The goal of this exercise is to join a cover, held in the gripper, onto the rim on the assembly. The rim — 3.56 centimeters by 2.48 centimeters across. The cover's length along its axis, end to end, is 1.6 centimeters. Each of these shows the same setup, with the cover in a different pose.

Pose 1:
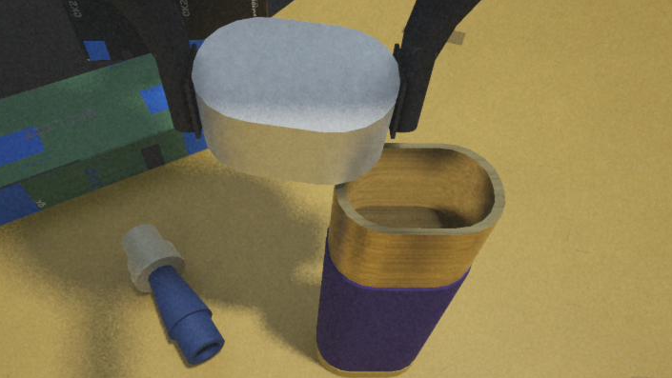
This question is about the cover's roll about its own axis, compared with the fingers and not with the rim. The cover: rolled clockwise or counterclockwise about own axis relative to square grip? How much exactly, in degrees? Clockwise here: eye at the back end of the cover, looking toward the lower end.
9° clockwise
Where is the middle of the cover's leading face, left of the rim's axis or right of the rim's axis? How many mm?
28 mm left
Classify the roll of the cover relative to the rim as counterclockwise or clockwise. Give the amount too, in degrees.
9° clockwise
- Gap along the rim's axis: 3 mm

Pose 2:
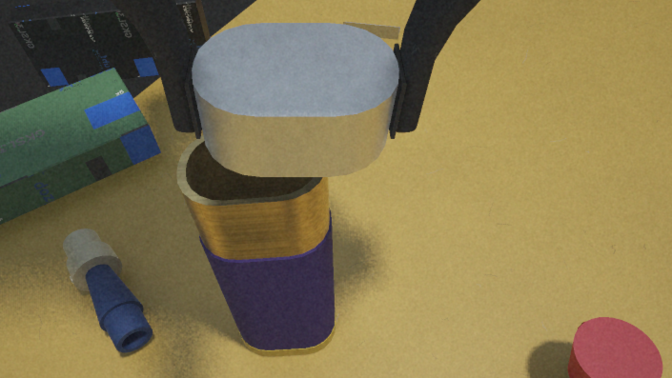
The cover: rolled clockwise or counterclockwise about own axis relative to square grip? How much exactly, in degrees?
0°
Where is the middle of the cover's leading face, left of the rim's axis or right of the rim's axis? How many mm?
11 mm right
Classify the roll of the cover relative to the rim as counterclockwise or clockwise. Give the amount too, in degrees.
2° clockwise
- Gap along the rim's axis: 9 mm

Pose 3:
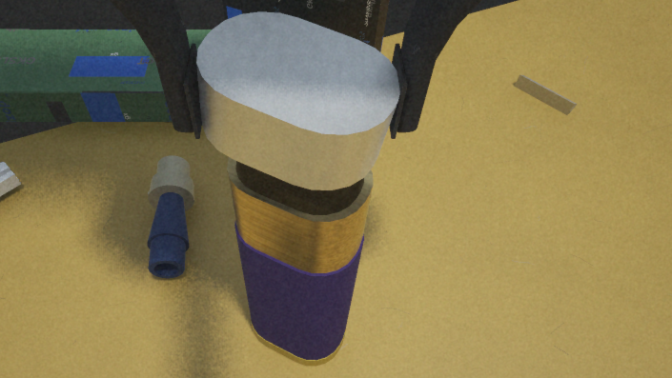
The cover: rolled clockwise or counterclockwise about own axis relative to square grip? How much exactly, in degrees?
25° clockwise
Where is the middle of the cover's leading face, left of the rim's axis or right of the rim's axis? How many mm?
2 mm left
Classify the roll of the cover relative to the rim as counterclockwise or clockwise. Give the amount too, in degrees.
4° counterclockwise
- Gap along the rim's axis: 12 mm

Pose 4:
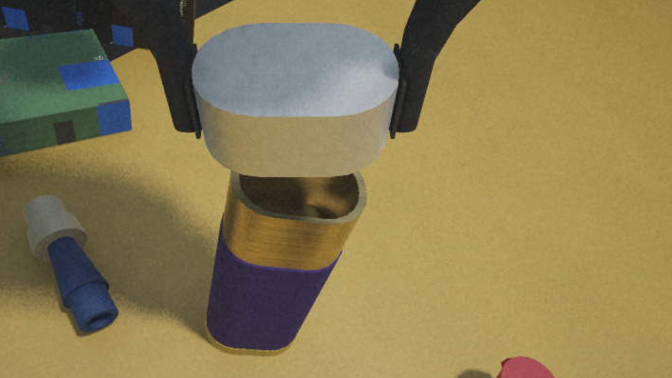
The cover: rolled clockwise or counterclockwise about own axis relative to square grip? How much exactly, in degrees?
0°
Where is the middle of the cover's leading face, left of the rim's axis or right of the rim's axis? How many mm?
5 mm left
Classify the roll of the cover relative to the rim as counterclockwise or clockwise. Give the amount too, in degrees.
1° clockwise
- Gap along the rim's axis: 19 mm

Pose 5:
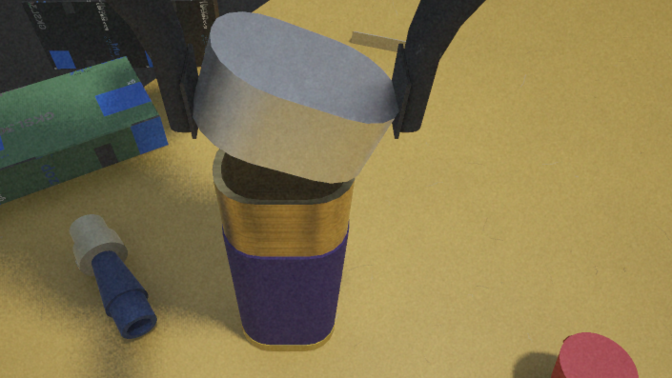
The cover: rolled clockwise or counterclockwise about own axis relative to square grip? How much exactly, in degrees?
1° counterclockwise
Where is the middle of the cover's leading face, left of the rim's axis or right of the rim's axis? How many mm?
0 mm
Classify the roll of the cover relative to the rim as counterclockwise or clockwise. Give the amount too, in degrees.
0°
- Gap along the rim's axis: 15 mm

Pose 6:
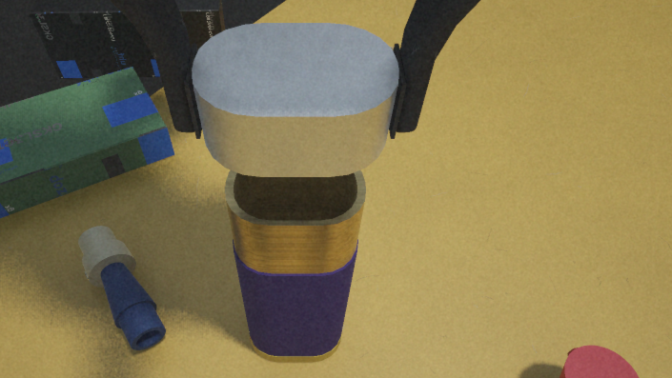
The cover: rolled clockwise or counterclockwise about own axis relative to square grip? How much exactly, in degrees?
0°
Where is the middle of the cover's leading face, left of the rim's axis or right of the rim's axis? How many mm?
0 mm
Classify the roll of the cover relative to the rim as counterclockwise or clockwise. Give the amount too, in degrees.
0°
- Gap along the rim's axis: 19 mm
